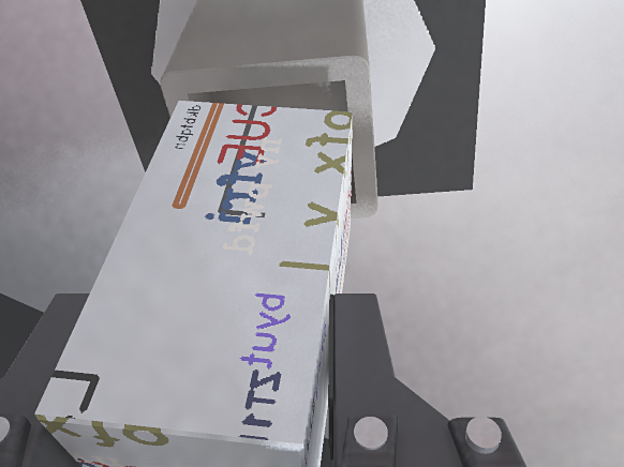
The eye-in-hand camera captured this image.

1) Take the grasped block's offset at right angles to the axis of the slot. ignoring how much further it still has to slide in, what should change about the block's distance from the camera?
make it farther

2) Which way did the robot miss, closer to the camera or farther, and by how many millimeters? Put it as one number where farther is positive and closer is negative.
-6.0 mm

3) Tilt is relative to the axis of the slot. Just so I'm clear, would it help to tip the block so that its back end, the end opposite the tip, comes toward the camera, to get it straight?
Yes

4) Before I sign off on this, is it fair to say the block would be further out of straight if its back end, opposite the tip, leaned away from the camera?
Yes

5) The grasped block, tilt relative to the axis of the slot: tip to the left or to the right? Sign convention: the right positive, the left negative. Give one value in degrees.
5

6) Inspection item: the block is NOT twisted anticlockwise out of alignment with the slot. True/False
True

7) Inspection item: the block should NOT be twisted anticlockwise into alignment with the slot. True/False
False
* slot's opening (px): x=277, y=152
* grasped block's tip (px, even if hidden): x=272, y=167
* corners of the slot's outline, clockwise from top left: x=187, y=93, x=345, y=80, x=356, y=203, x=221, y=213
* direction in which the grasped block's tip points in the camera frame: [0.11, -0.74, 0.66]
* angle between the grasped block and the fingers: 10 degrees
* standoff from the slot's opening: 14.8 mm
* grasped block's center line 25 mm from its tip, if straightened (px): x=262, y=242
